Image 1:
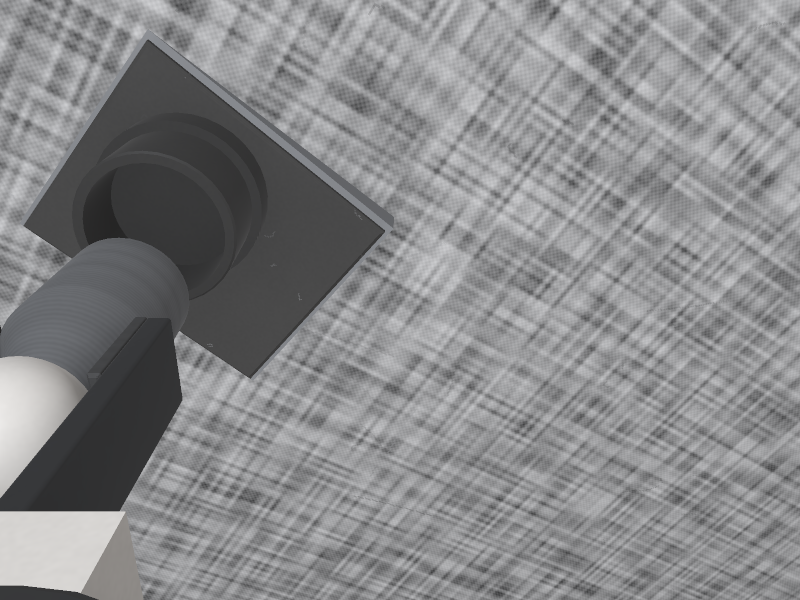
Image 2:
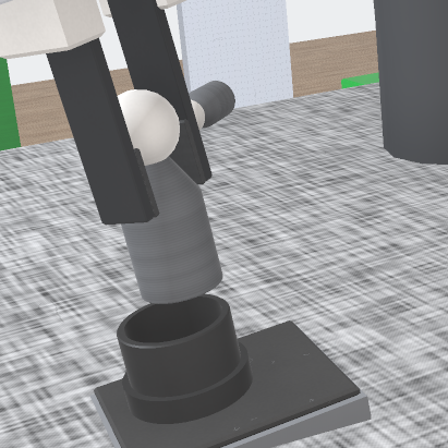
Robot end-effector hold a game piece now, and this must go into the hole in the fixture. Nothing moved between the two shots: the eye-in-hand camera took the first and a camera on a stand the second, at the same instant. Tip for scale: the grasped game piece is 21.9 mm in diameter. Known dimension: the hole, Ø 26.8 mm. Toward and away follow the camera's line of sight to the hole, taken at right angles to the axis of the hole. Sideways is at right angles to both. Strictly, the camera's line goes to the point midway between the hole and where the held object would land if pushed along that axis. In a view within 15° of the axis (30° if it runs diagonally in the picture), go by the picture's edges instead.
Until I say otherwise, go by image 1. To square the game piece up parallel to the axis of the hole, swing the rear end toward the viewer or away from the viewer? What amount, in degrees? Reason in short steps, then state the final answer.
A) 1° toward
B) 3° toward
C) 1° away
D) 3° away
Leading end at [129, 293]
30 mm back along its center line: [60, 377]
If it were straight, that would be at [56, 386]
The difference has a component of 9.6 px toward the viewer
At about 5.54 px/mm, that's 9.6 / 5.54 = 1.7 mm
Its rear end leans asin(1.7 / 30) = 3° that way, so its leading end points away from the viewer
Answer: D

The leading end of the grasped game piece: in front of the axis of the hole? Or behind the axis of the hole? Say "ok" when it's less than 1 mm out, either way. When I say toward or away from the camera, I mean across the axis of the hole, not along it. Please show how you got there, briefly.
Image 1: leading end at [129, 293], hole at [154, 231]
Image 2: leading end at [182, 287], hole at [173, 318]
Let g be the gap along the axis, d the offset away from image 1's camera, and s the offset to the right in image 1
s ≈ 3.5 mm
In image 1 it looks 11.6 mm out along the axis: 0.48 g + 0.87 d - 0.02 s = 11.6
In image 2 it looks 7.4 mm out along the axis: 0.91 g - 0.41 d + 0.06 s = 7.4
Solving: g = 11.2 mm, d = 7.3 mm
Answer: Behind
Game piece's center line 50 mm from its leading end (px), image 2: [134, 105]
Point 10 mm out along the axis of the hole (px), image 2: [164, 286]
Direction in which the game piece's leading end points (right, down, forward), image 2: [0.18, 0.93, 0.32]
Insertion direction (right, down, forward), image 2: [0.14, 0.92, 0.37]
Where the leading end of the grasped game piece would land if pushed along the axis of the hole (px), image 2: [192, 324]
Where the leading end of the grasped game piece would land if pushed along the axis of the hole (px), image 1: [149, 268]
